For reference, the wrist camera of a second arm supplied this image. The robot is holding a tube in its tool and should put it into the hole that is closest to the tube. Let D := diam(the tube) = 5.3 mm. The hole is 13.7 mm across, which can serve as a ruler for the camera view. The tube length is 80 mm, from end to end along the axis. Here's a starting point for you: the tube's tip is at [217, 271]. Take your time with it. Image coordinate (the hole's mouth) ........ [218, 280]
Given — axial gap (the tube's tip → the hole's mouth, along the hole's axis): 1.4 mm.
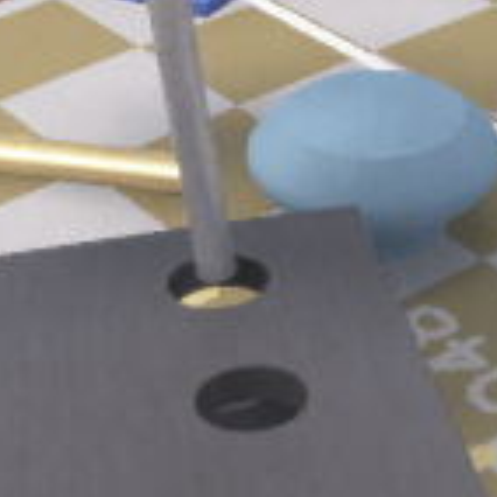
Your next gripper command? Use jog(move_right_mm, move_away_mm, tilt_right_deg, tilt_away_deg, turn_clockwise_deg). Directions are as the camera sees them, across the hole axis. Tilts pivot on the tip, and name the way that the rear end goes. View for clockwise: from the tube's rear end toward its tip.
jog(0.0, 0.1, 4, 1, 0)
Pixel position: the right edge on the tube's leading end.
[236, 268]
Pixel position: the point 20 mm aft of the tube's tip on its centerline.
[193, 140]
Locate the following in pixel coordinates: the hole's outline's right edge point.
[269, 275]
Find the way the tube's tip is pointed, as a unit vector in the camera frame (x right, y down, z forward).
[0.11, 0.75, 0.65]
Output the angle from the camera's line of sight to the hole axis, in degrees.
59.2
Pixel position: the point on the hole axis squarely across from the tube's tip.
[217, 271]
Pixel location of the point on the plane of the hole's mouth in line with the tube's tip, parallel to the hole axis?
[218, 280]
